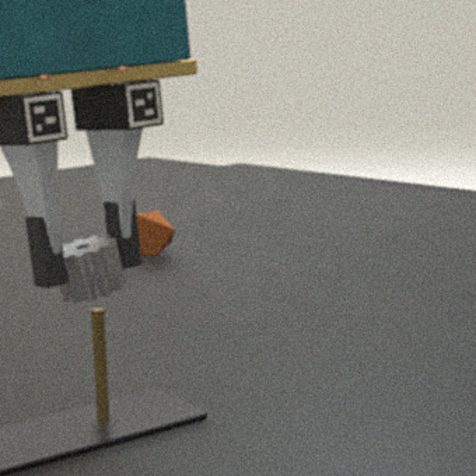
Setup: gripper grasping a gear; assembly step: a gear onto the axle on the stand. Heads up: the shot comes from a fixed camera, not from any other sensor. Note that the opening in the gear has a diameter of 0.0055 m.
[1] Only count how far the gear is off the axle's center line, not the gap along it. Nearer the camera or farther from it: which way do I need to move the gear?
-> Nearer the camera.

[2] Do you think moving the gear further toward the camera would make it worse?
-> No

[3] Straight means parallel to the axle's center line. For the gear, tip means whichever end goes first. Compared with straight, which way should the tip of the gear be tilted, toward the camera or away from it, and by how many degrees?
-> Toward the camera, 3.5°

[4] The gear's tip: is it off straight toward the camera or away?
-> Away, by 3.5°.

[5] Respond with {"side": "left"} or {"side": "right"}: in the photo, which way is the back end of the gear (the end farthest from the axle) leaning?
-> {"side": "left"}

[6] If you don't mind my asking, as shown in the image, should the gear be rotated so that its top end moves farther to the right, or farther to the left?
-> Its top end should move 11.1° farther to the right.
